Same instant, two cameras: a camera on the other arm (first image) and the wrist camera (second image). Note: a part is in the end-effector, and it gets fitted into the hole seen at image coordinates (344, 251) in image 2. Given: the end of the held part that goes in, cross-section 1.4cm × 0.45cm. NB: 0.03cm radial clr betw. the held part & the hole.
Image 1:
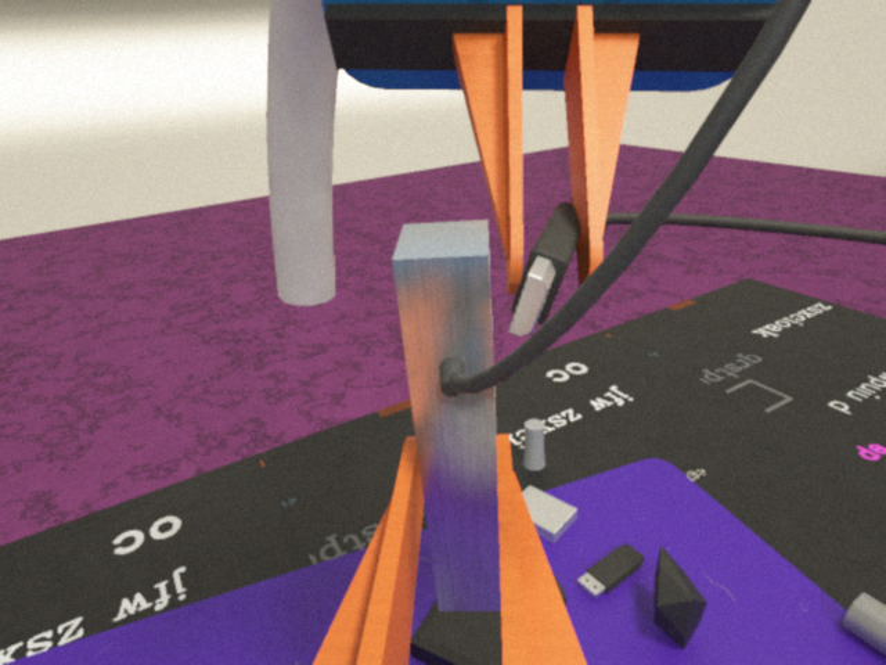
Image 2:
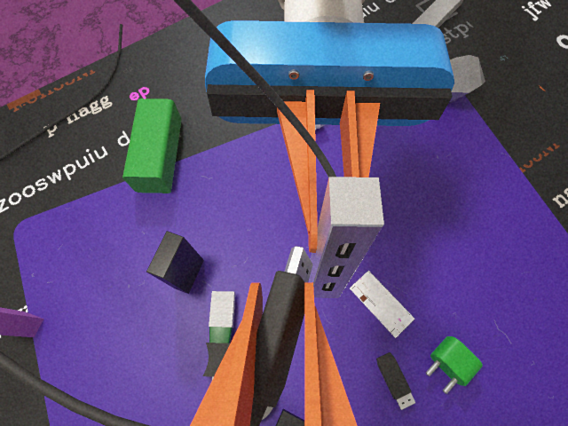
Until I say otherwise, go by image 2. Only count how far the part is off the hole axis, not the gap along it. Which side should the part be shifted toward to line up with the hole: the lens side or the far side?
the far side

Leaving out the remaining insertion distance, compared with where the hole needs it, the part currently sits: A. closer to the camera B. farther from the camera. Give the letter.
A

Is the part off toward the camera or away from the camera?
toward the camera

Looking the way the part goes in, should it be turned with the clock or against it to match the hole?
With it

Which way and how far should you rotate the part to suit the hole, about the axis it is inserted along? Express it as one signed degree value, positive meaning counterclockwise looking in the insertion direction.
-18°

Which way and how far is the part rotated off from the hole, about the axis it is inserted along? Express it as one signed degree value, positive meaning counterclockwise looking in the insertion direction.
+18°

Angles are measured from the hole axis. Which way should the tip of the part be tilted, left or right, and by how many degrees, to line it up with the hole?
Left, 16 degrees

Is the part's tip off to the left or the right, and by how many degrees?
The right, 16°

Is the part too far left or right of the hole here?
left

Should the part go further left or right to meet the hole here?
right

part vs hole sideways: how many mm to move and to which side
14 mm, right
